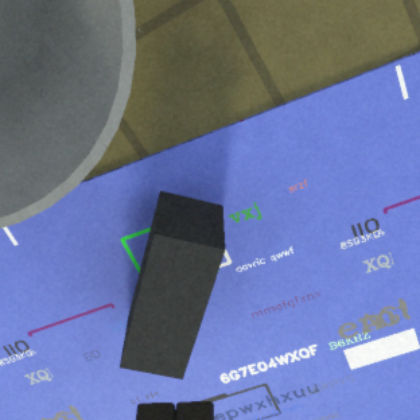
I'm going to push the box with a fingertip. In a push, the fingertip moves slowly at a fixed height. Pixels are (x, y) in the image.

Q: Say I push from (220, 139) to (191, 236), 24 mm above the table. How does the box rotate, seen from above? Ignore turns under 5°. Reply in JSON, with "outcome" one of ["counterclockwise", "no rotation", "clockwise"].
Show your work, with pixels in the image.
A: In the image, it goes mostly down.
The center of mass is at (171, 286). Projected to the push's height, it's at (170, 297).
The push's line passes through the center of mass.
Pushing down, through the center of mass, slides it with almost no turn.
Answer: {"outcome": "no rotation"}
